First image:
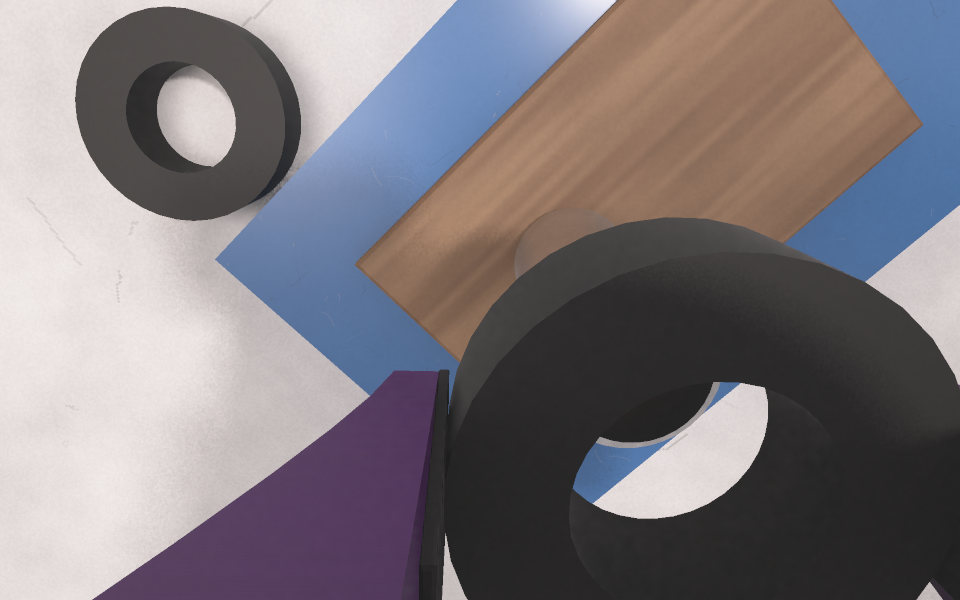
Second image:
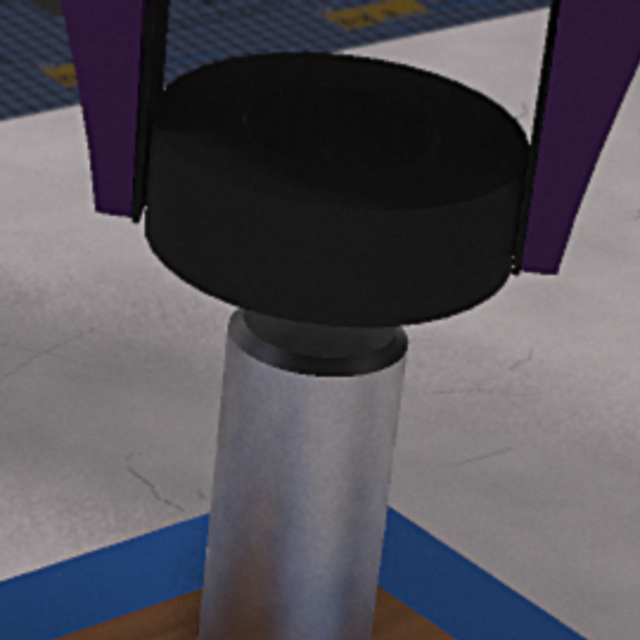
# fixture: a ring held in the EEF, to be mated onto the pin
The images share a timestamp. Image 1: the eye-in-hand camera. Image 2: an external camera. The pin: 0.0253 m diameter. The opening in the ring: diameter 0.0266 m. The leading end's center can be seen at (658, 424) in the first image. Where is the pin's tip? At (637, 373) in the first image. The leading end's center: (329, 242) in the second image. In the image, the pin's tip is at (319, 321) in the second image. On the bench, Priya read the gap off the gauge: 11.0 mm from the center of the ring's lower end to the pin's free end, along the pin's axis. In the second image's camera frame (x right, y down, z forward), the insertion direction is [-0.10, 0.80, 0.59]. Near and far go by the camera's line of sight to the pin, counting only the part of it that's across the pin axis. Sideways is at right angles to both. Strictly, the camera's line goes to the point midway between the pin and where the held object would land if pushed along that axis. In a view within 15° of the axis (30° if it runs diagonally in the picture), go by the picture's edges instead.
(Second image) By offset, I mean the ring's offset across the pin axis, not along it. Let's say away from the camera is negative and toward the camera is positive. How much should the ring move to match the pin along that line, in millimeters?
+2 mm
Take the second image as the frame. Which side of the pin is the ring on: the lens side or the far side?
the far side
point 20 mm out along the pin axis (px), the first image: (683, 448)
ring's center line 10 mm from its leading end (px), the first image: (684, 469)
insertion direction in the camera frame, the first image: [-0.02, -0.30, 0.95]
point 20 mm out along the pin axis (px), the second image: (334, 187)
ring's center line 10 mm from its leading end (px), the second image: (336, 175)
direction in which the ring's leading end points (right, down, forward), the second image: [-0.10, 0.80, 0.59]
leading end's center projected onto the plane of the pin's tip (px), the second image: (320, 315)
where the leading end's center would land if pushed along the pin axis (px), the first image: (636, 386)
